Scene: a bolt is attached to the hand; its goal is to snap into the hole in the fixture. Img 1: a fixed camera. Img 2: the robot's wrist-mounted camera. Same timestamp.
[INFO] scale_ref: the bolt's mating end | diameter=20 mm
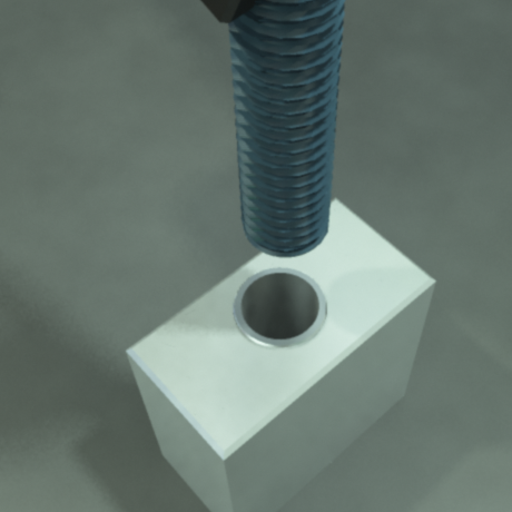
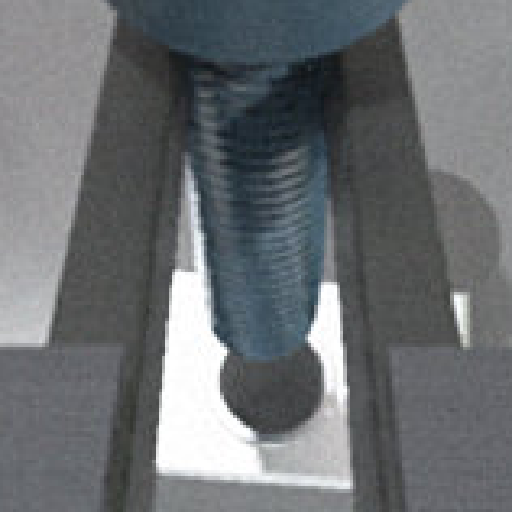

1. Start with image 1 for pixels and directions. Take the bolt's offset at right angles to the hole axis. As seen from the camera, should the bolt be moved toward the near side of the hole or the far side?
near
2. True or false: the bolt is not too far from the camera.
False
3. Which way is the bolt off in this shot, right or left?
It's off to the right.
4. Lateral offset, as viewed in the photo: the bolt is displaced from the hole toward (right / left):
Right
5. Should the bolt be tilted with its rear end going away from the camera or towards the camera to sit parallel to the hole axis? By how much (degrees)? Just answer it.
towards, 0.3°
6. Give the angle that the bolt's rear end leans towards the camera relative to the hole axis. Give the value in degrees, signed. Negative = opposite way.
-0.3
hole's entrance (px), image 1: x=280, y=305
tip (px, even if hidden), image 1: x=285, y=224
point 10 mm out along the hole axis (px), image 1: x=279, y=284
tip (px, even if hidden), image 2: x=260, y=306
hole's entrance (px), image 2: x=271, y=379
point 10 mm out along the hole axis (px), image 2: x=272, y=358
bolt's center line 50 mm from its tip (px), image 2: x=259, y=154
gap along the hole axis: 33 mm
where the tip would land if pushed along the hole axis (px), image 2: x=260, y=378
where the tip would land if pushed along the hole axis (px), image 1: x=285, y=300
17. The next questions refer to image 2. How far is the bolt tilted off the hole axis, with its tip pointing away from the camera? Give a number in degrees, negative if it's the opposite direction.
0.0
